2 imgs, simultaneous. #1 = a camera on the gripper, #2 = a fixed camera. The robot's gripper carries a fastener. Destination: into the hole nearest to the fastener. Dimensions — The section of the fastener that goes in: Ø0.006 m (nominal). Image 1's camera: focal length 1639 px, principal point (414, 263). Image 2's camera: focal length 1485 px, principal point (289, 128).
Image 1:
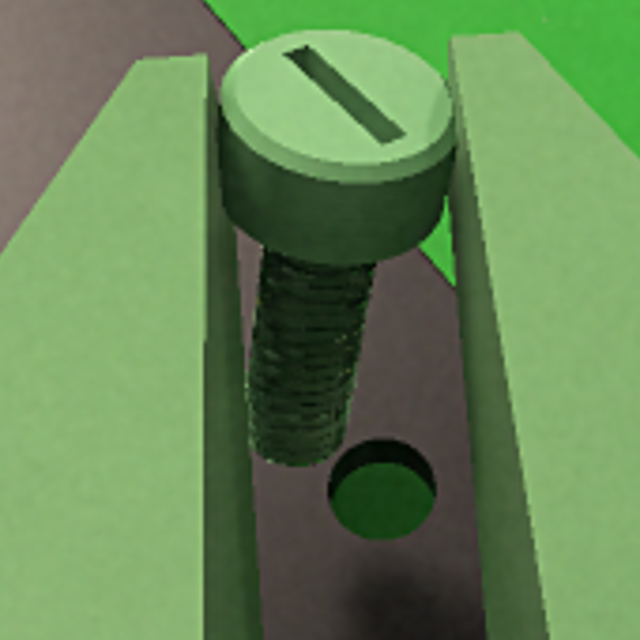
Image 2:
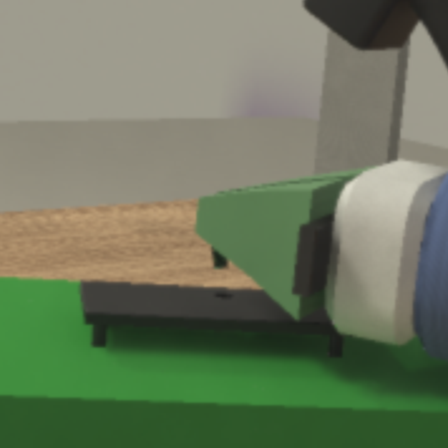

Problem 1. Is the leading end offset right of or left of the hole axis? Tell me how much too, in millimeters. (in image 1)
left, 5 mm
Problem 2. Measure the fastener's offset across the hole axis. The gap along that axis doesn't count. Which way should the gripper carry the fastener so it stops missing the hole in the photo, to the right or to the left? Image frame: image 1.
It should carry it to the right.
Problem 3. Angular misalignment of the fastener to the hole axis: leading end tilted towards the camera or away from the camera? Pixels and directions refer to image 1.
towards
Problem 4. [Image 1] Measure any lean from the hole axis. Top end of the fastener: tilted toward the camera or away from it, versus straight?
Away
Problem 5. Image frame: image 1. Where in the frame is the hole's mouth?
(381, 488)
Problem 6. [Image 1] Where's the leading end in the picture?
(293, 429)
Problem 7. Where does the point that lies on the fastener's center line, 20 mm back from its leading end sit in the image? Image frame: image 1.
(334, 155)
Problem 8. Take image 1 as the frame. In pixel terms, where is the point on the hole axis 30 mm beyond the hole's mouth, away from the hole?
(370, 257)
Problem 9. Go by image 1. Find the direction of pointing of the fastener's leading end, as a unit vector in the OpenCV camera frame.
[-0.15, 0.73, 0.67]
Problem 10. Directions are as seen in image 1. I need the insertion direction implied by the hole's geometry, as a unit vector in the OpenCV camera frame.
[0.00, 0.48, 0.88]
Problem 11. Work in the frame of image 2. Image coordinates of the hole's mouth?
(223, 295)
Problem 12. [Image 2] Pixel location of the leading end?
(221, 268)
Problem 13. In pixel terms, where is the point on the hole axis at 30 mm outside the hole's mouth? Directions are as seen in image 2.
(231, 212)
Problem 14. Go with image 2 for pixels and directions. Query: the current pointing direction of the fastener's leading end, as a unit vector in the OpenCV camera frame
[0.13, 0.98, -0.16]
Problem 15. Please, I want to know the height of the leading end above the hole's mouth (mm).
11 mm
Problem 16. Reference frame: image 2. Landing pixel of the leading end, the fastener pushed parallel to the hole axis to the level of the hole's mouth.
(218, 298)
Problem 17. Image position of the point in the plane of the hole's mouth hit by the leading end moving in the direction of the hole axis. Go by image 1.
(304, 495)
